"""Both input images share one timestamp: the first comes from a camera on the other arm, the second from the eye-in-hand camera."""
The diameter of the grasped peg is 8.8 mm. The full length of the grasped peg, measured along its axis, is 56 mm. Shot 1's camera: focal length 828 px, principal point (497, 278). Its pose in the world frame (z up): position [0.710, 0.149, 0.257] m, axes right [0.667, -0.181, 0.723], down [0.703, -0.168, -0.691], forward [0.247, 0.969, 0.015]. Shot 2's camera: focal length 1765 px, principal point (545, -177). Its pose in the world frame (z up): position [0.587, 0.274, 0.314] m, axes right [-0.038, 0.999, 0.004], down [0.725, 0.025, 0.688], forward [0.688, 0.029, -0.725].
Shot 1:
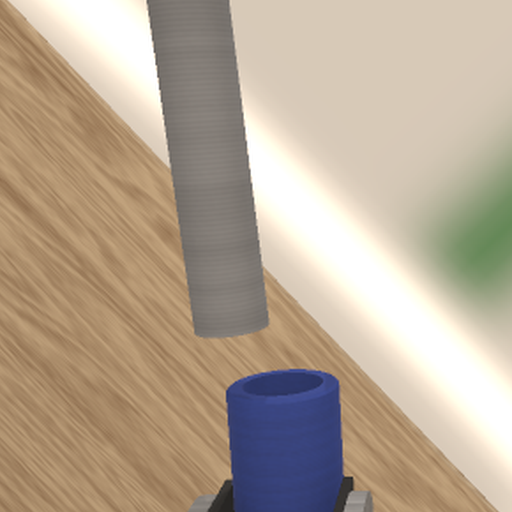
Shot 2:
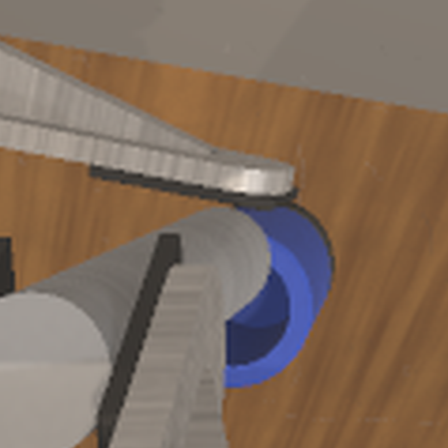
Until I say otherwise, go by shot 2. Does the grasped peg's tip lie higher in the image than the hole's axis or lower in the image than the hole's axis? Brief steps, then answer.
Tip at (218, 259), hole at (234, 309)
Gap along the axis ≈ 7.6 mm
Pushed straight in, it lands at (231, 245)
Its miss has a component of 63.7 px up in the image
Scale that way ≈ 11.5 px/mm
Offset = 63.7 / 11.5 = 5.5 mm
Answer: Higher
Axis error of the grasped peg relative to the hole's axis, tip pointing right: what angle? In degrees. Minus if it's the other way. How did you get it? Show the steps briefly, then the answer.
Tip at (218, 259)
50 mm back along its center line: (58, 358)
If it were straight, that would be at (81, 408)
The difference has a component of 24.6 px left
At about 17.93 px/mm, that's 24.6 / 17.93 = 1.4 mm
Its back end leans asin(1.4 / 50) = 2° that way, so its tip points right
Answer: 2
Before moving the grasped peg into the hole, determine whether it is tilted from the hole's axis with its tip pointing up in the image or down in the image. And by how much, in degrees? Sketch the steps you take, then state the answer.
Tip at (218, 259)
50 mm back along its center line: (58, 358)
If it were straight, that would be at (81, 408)
The difference has a component of 49.8 px up in the image
At about 18.19 px/mm, that's 49.8 / 18.19 = 2.7 mm
Its back end leans asin(2.7 / 50) = 3° that way, so its tip points down in the image
Answer: 3° down
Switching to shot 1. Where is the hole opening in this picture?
(283, 383)
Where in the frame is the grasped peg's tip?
(232, 327)
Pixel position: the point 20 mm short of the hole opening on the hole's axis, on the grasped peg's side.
(273, 224)
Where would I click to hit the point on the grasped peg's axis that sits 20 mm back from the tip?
(210, 162)
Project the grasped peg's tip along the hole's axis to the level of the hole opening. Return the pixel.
(236, 387)
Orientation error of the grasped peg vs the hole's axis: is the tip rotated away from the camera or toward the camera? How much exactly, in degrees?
1° away
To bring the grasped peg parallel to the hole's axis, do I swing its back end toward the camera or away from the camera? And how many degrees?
1° away
